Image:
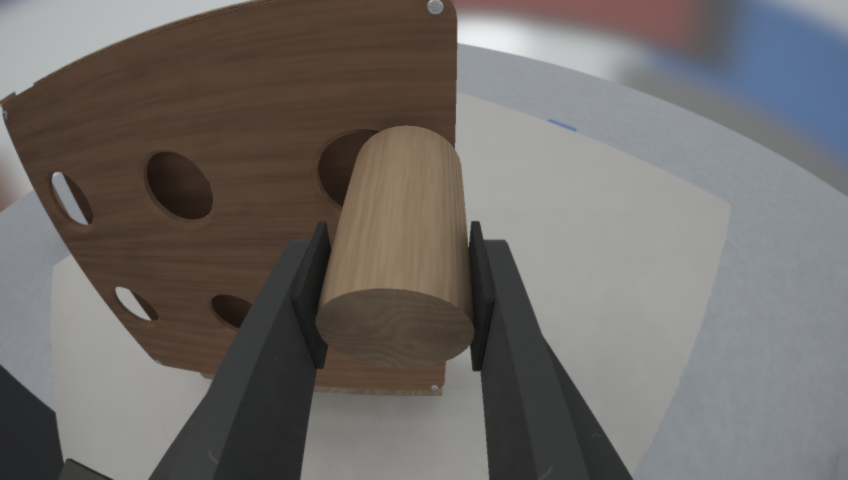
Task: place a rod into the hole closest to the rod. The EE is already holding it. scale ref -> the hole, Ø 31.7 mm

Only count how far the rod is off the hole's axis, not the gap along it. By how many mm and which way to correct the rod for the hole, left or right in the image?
12 mm left
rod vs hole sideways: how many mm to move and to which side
12 mm, left
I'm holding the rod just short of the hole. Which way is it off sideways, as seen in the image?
Right.
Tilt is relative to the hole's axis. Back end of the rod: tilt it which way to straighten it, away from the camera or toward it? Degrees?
Toward the camera, 6°
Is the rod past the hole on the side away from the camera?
No
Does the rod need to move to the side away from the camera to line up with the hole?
Yes
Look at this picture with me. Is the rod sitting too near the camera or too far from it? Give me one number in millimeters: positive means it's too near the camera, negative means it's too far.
+7 mm
